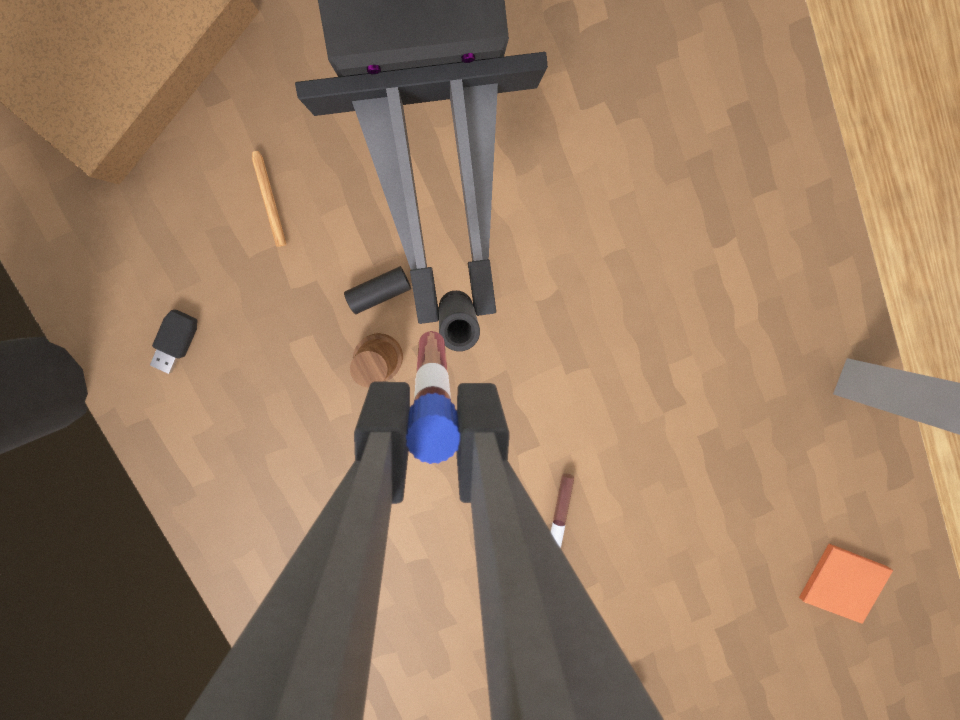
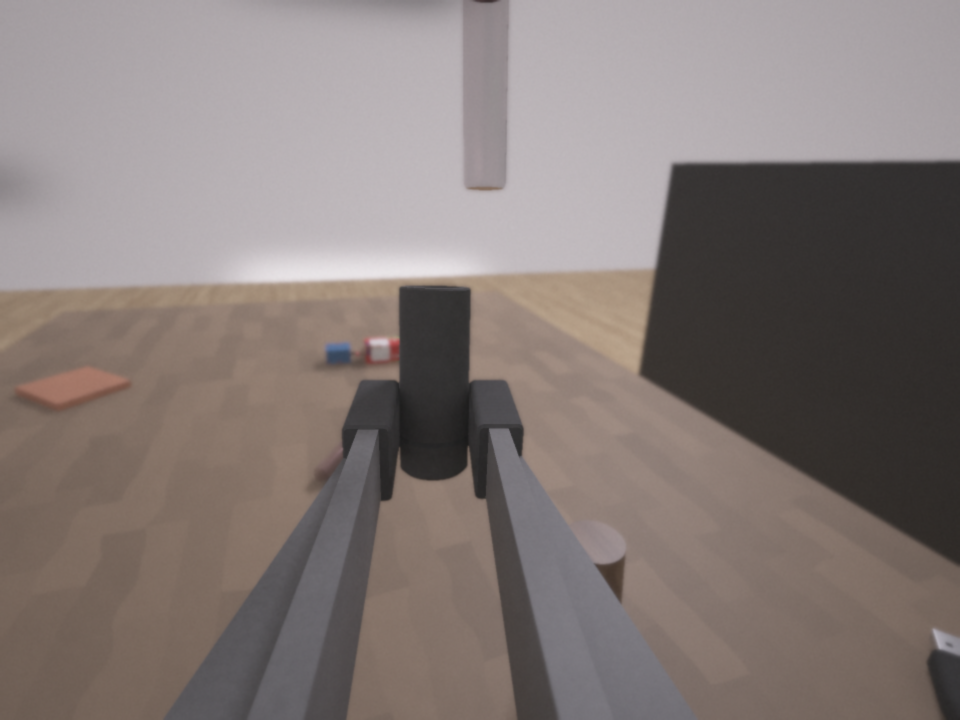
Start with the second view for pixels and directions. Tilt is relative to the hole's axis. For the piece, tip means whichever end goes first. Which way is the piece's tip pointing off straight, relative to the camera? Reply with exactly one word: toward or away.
away
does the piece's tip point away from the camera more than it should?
yes
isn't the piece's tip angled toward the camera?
no
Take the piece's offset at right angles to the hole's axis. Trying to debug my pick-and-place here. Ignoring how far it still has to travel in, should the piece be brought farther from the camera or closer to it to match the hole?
Farther
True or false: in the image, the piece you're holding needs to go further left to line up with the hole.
True
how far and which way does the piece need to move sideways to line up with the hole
9.8 mm left
